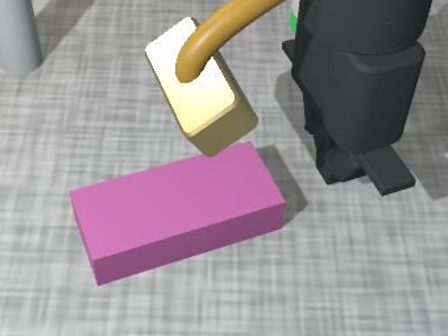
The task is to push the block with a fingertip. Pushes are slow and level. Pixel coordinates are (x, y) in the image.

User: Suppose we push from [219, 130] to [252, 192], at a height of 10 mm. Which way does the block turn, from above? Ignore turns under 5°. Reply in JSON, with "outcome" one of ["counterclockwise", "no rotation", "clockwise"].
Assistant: {"outcome": "clockwise"}

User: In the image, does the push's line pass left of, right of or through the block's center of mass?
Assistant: Right of it
